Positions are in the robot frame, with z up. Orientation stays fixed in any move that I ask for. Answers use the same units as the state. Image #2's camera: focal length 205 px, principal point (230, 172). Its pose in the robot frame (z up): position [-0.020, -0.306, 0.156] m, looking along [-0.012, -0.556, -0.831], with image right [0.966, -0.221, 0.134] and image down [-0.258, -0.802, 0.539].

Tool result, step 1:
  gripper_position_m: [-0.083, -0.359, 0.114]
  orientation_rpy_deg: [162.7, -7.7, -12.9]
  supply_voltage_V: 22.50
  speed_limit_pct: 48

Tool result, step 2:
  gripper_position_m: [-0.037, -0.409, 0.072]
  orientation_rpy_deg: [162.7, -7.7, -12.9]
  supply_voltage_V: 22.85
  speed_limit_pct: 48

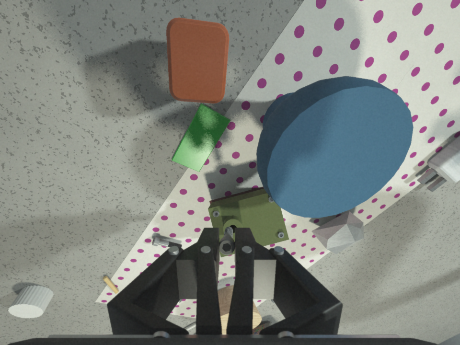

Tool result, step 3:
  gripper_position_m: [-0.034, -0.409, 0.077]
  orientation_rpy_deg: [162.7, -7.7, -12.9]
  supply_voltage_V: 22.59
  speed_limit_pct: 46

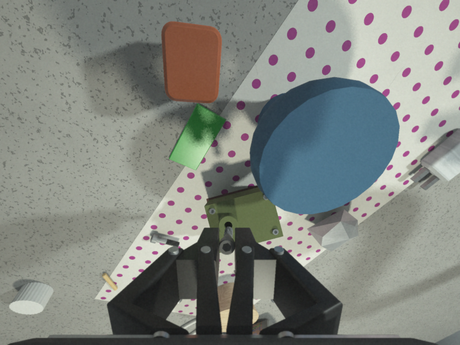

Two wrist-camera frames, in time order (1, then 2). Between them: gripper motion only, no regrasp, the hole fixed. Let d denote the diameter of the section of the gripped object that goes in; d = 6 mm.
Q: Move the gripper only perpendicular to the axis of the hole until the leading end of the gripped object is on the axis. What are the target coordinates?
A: [-0.034, -0.408, 0.077]
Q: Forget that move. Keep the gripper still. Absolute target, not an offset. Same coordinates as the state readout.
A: [-0.034, -0.409, 0.077]
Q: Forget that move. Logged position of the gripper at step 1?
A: [-0.083, -0.359, 0.114]
